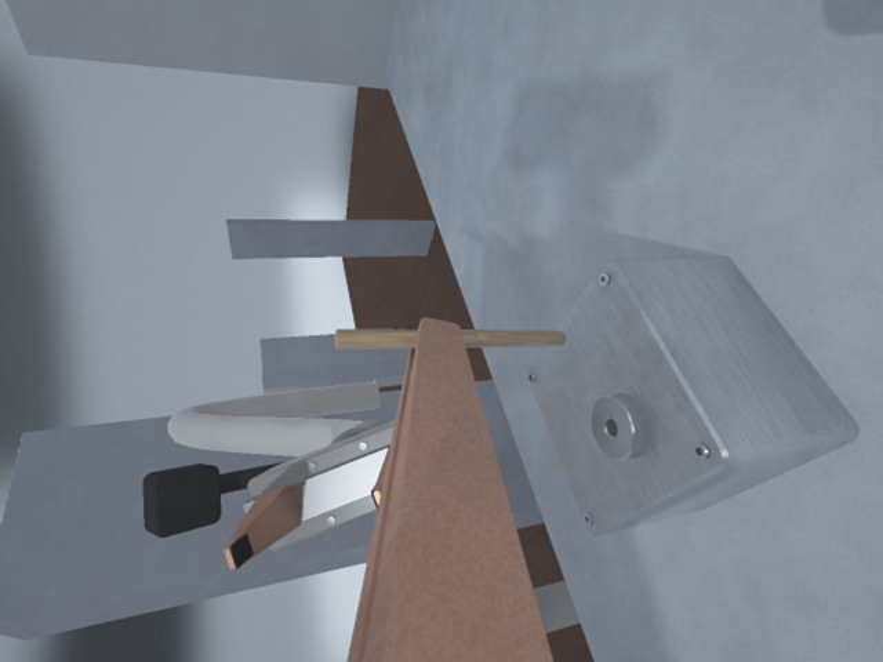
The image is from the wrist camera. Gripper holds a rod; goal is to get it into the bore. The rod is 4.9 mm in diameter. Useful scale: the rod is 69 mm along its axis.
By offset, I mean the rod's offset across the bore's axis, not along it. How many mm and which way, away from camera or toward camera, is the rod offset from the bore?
5.1 mm away from the camera.
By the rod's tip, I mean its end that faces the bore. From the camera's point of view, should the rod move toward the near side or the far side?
Toward the near side.
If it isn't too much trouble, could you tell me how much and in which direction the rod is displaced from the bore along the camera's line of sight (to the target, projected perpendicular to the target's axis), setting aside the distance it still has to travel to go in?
5.1 mm away from the camera
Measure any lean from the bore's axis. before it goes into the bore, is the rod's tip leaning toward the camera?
no
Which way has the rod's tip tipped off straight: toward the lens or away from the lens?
Away from the lens, by 6°.
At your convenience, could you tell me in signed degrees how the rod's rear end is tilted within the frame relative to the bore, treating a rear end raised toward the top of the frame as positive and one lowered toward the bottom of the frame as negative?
+3°
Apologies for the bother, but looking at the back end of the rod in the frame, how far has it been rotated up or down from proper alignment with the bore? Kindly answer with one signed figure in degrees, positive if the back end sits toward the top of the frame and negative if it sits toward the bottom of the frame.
+3°
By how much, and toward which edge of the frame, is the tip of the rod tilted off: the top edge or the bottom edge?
3° toward the bottom edge
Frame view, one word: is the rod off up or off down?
up
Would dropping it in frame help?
Yes
